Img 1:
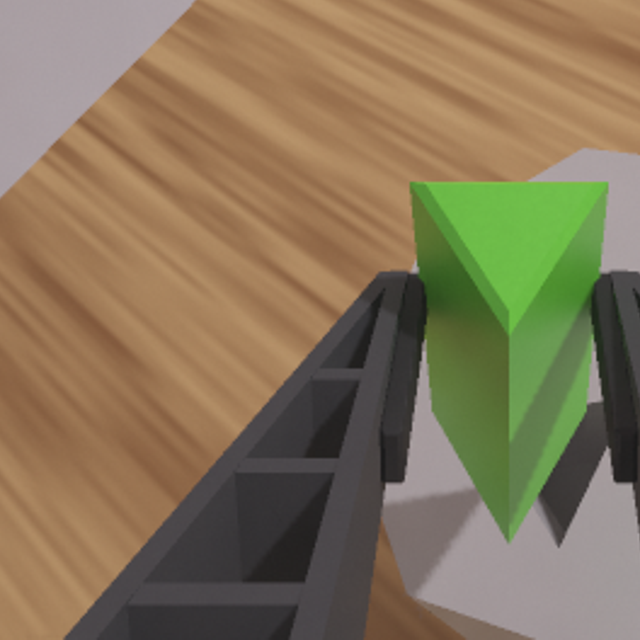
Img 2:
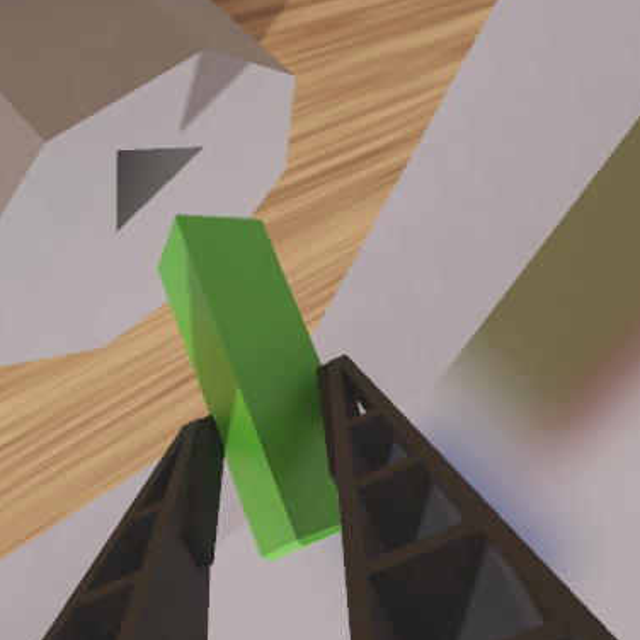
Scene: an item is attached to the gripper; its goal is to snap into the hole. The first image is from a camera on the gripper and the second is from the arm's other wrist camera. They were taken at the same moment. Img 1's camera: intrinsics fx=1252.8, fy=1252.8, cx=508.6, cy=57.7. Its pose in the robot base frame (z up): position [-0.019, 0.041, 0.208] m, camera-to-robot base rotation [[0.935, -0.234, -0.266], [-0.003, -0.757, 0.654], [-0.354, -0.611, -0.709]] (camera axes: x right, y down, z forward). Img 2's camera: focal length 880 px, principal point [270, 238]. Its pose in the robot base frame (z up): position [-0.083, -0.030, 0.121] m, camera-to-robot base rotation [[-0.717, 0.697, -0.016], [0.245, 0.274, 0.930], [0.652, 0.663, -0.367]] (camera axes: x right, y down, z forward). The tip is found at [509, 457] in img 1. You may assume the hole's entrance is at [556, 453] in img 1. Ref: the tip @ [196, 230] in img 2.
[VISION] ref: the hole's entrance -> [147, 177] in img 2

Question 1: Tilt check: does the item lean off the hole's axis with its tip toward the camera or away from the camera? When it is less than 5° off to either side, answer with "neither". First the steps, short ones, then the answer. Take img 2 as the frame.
If it were straight, the item would be seen about 65° from end-on
It's seen about 68° from end-on
Its rear end leans 68 - 65 = 3° away from the camera, so its tip points toward the camera
So: neither
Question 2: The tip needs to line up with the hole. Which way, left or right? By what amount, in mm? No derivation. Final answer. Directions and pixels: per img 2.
0.0 mm
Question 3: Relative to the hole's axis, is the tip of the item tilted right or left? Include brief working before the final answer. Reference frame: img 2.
Tip at [196, 230]
50 mm back along its center line: [302, 507]
If it were straight, that would be at [396, 443]
The difference has a component of 113.5 px left
At about 6.44 px/mm, that's 113.5 / 6.44 = 17.6 mm
Its rear end leans asin(17.6 / 50) = 21° that way, so its tip points right
So: right
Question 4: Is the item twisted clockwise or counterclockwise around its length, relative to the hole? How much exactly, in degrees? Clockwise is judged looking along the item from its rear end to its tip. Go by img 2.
0°
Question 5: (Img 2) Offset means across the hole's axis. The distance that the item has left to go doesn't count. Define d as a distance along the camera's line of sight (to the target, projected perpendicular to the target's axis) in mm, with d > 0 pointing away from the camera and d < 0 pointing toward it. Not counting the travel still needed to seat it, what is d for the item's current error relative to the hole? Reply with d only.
-8.3
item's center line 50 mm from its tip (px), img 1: [509, 253]
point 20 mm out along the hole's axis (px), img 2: [212, 246]
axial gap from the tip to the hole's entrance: 19.3 mm
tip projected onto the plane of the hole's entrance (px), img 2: [131, 161]
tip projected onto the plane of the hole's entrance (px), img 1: [555, 508]
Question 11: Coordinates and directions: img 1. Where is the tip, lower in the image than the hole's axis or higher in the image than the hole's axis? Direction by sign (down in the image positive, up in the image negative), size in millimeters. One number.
8.3
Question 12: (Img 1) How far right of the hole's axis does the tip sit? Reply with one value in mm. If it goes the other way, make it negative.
-0.3
